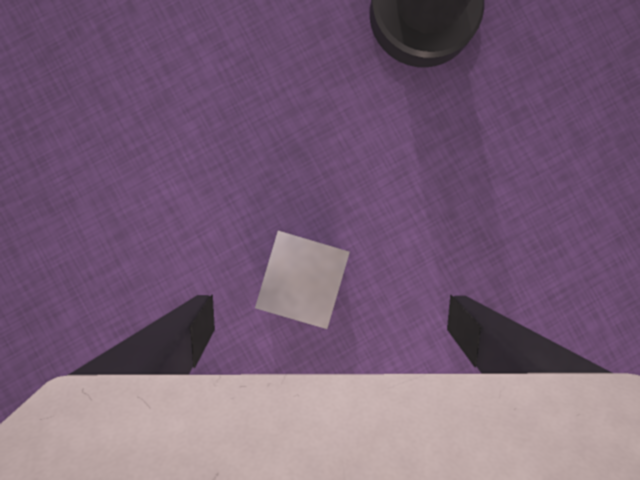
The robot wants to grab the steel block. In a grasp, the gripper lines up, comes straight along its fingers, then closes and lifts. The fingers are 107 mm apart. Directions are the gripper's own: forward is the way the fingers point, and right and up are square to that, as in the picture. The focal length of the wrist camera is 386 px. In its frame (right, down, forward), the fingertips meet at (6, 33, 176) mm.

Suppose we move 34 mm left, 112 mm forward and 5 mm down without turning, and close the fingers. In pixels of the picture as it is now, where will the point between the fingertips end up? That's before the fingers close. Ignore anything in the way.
(278, 254)

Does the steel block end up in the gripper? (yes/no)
yes
